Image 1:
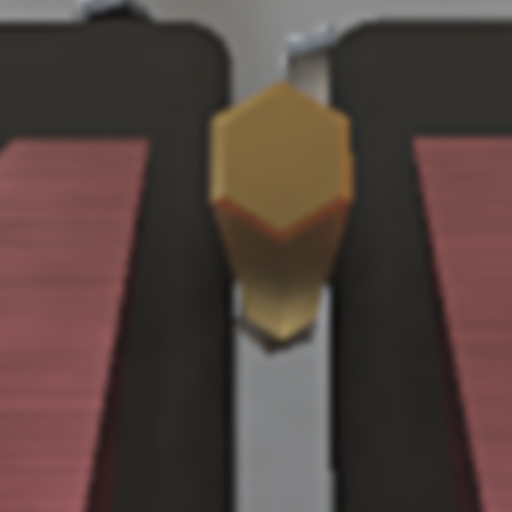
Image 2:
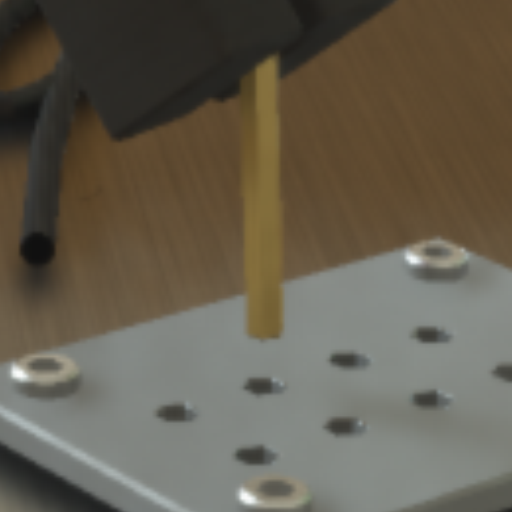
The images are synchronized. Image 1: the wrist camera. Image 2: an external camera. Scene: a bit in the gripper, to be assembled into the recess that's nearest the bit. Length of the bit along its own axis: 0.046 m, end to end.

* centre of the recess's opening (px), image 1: (278, 307)
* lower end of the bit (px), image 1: (281, 294)
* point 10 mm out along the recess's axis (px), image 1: (277, 271)
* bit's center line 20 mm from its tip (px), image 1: (281, 255)
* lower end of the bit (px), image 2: (265, 334)
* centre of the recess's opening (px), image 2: (265, 386)
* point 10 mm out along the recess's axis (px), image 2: (269, 261)
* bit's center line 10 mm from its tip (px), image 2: (262, 206)
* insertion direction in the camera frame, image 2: [-0.02, 0.97, 0.22]
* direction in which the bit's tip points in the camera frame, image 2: [0.03, 0.98, 0.18]
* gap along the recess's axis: 4.2 mm
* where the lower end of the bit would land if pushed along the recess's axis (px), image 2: (263, 386)
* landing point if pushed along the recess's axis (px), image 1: (282, 309)

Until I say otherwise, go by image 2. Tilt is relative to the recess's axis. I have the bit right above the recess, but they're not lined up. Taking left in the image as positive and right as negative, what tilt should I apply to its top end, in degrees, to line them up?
-3.1°

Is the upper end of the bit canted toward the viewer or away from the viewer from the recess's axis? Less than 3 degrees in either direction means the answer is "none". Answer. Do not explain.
none

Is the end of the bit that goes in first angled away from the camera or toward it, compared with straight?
toward

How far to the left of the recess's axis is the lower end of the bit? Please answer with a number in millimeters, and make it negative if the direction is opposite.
0.1

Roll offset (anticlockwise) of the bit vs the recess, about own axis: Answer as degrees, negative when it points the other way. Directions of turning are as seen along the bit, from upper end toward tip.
11.6

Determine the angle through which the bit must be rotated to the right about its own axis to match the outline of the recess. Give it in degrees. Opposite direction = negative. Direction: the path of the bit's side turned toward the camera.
-11.6

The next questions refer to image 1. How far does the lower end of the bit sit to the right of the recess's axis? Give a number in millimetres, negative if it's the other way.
0.2
